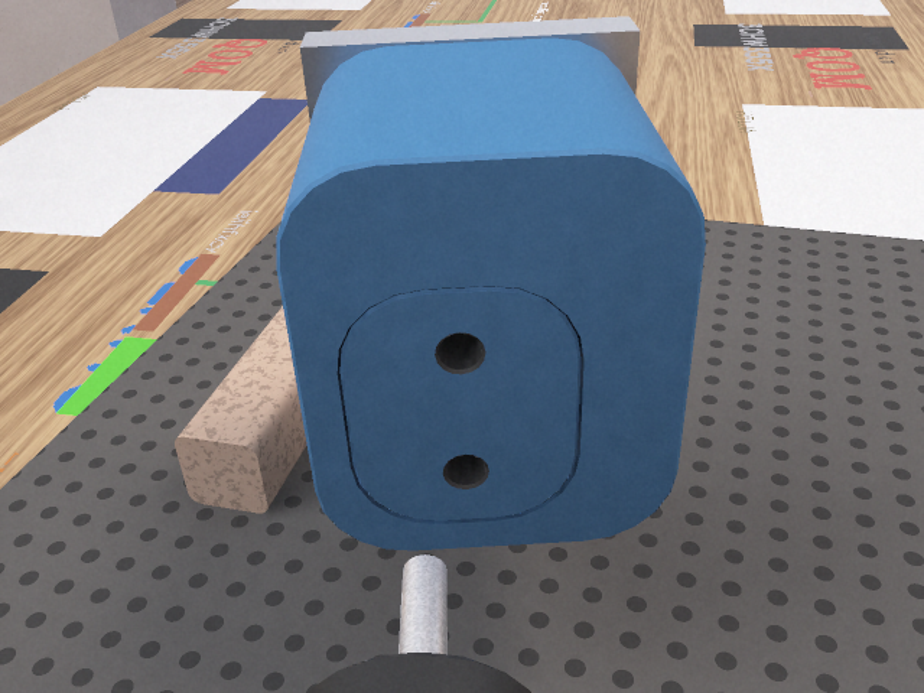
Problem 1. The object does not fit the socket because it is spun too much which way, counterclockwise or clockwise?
clockwise
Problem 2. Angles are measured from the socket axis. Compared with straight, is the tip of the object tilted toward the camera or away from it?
The tip is tilted 2.6° away from the camera.
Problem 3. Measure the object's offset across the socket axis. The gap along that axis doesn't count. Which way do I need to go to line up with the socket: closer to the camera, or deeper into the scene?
Closer to the camera.
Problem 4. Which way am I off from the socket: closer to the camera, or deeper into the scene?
Deeper into the scene.
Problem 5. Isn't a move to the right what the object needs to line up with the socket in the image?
Yes
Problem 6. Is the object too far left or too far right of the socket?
left
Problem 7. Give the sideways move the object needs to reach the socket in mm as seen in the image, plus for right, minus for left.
+5.4 mm
